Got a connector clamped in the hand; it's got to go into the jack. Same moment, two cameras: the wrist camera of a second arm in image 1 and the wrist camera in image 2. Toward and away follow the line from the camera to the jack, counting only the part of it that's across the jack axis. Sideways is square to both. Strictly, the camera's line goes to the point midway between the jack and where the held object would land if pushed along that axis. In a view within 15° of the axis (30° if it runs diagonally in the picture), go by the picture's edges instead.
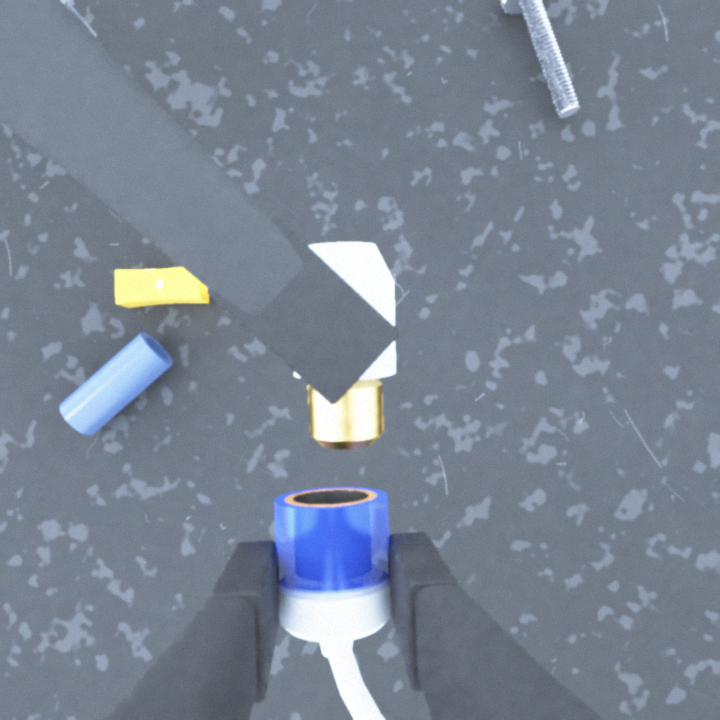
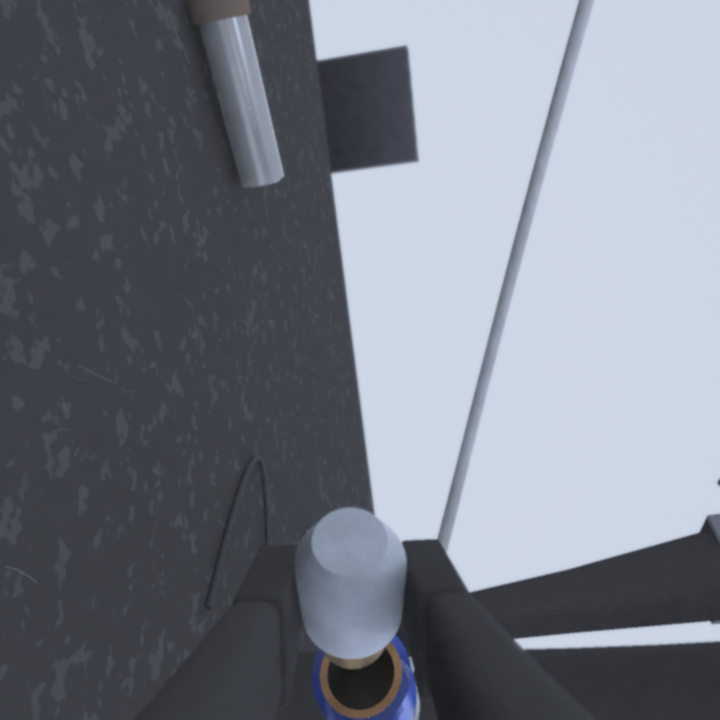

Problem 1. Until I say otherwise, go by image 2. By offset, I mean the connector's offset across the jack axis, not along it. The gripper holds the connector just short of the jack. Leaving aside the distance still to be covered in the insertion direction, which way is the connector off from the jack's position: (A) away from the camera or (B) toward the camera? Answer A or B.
A

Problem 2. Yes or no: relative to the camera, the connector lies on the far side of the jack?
Yes
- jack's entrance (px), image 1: [331, 497]
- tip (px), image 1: [346, 443]
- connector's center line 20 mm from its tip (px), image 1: [343, 342]
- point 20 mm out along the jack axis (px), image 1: [327, 395]
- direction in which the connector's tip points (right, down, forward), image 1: [0.03, 0.99, 0.11]
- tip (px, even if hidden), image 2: [352, 636]
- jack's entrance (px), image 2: [360, 672]
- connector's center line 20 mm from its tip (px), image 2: [351, 592]
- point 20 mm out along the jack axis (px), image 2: [345, 635]
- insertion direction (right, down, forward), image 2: [0.15, 0.72, 0.68]
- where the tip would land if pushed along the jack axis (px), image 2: [360, 655]
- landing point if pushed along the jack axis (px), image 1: [348, 496]

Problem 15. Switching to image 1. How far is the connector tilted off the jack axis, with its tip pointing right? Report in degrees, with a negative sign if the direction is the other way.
-1
